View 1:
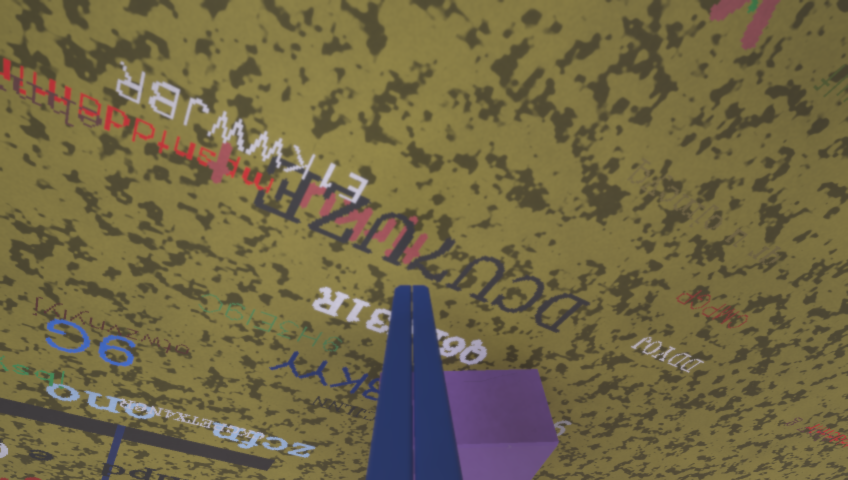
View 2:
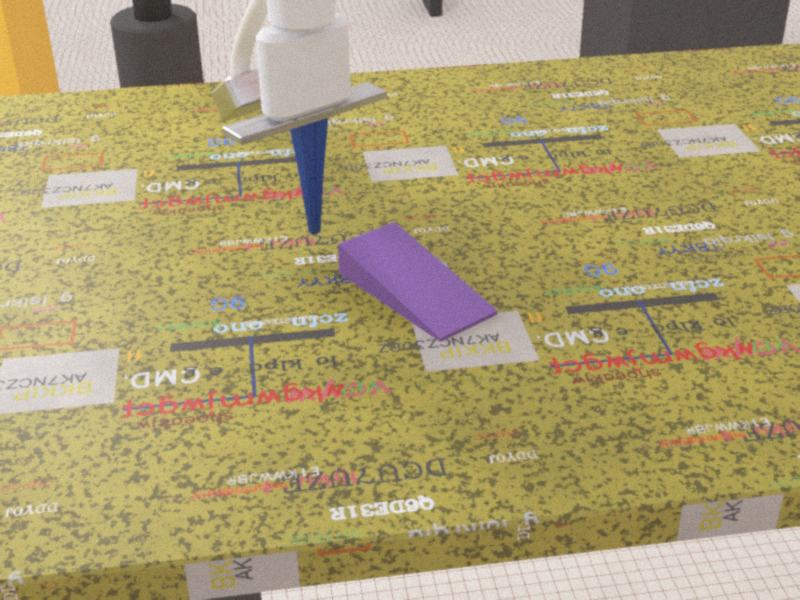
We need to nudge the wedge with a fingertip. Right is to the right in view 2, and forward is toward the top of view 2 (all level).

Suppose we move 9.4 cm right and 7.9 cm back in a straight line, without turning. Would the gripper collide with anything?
Yes
